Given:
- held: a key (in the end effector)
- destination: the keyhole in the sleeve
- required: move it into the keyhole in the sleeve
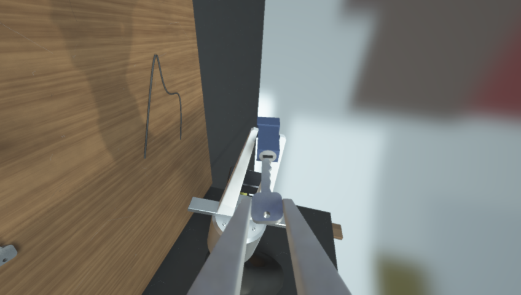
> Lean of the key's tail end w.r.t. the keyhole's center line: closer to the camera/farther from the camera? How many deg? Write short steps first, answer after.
If it were straight, the key would be seen about 47° from end-on
It's seen about 48° from end-on
Its tail end leans 48 - 47 = 1° farther from the camera, so its tip points closer to the camera
So: farther, 1°
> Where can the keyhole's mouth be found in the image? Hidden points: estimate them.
(267, 156)
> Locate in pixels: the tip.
(266, 159)
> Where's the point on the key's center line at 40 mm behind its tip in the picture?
(267, 209)
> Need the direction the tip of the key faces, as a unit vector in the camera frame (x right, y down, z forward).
[0.01, -0.69, 0.72]
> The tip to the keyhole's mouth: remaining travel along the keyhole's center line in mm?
4.2 mm
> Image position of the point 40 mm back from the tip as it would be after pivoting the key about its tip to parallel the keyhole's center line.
(266, 208)
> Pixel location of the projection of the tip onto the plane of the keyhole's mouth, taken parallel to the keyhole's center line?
(266, 155)
